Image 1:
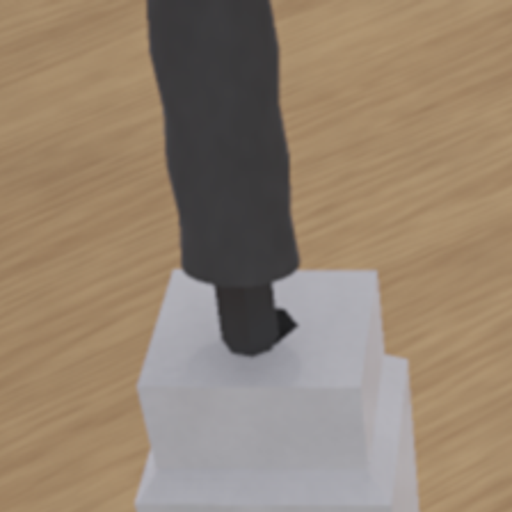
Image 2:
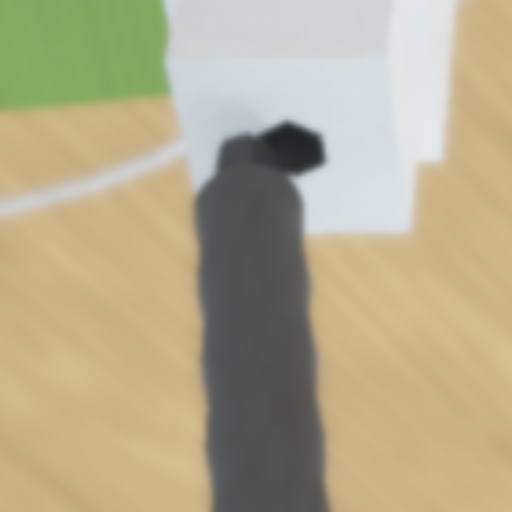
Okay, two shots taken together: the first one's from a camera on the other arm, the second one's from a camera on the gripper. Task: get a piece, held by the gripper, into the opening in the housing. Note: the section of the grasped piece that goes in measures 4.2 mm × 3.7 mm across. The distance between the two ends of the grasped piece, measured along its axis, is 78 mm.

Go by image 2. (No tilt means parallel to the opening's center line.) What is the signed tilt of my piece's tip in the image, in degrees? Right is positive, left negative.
-8°

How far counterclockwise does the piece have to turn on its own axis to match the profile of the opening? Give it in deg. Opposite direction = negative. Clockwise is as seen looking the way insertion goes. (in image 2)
19

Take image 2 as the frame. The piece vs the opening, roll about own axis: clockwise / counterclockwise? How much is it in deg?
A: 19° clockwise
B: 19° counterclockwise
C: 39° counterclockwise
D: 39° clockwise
A

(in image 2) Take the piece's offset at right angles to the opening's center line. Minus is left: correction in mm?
3 mm

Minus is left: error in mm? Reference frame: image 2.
-3 mm

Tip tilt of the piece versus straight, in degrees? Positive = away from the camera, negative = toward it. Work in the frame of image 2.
+2°

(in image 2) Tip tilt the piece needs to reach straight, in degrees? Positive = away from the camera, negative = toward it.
-2°

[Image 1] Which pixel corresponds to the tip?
(251, 347)

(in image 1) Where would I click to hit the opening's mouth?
(262, 325)

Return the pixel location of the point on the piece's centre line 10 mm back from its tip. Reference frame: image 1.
(232, 197)

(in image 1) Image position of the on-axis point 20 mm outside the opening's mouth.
(216, 30)

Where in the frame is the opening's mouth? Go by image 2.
(292, 149)

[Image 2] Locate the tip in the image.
(244, 150)

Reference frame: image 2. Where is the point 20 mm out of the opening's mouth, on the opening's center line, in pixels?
(260, 380)

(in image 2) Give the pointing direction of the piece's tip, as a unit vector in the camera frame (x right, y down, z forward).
[-0.14, -0.80, 0.59]

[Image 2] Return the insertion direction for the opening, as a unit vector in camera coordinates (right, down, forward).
[0.01, -0.81, 0.59]

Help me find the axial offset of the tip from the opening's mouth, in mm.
0

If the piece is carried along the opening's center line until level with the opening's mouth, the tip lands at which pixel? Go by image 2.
(244, 146)

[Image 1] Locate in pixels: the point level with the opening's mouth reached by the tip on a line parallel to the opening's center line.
(252, 351)

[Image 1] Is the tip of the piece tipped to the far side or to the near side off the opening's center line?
near side

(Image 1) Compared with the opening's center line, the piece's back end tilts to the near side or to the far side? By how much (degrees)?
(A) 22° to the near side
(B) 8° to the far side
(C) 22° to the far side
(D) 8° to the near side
B
